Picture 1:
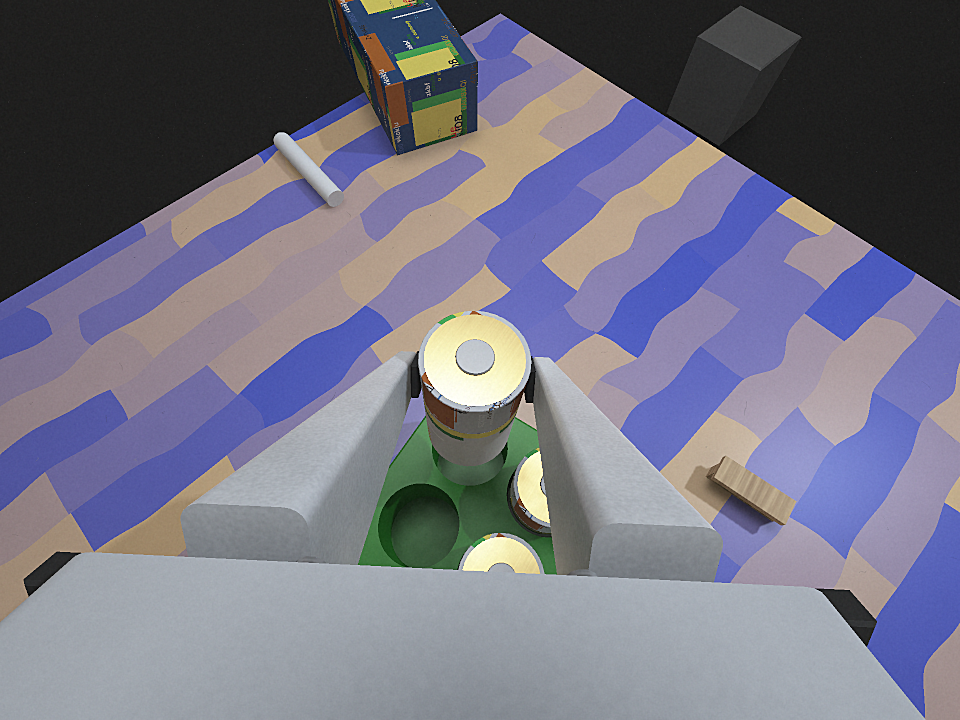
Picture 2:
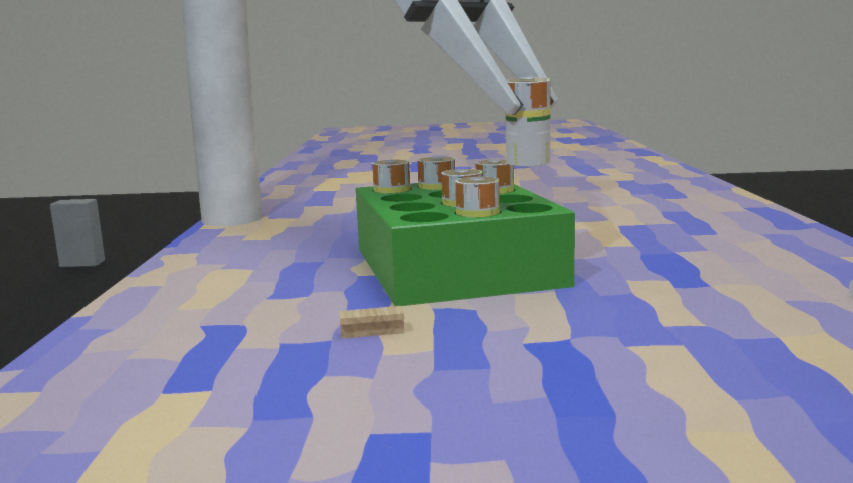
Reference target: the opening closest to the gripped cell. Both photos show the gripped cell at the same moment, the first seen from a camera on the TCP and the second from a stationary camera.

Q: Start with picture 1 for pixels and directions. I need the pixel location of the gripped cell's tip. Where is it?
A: x=468, y=425

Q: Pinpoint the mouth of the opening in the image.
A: x=469, y=447

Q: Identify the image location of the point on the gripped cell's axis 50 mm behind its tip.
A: x=473, y=374

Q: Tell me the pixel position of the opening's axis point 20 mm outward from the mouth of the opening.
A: x=469, y=435

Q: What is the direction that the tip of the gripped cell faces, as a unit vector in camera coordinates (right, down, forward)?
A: [-0.05, 0.45, 0.89]

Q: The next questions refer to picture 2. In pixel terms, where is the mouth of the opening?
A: x=529, y=208

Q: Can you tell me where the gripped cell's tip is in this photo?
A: x=528, y=162

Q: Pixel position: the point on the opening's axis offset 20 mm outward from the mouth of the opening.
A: x=529, y=182

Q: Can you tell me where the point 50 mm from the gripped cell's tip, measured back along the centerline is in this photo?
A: x=527, y=94

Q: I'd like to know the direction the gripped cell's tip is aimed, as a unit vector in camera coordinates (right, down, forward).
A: [0.05, 0.96, 0.29]

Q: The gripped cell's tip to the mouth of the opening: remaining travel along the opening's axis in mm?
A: 35.3 mm

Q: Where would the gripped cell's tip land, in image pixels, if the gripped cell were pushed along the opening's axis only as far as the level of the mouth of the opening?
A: x=528, y=208

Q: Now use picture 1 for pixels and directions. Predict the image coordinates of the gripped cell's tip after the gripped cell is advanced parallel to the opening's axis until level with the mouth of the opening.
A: x=469, y=448

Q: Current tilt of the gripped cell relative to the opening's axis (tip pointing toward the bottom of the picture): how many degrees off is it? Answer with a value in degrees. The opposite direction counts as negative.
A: 1

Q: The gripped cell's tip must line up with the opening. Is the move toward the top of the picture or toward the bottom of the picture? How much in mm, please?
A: up, 0.6 mm

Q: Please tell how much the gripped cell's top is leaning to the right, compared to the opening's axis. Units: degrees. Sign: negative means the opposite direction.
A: 2

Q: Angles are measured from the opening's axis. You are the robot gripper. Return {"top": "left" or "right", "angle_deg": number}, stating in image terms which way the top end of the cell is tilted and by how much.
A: {"top": "right", "angle_deg": 2}
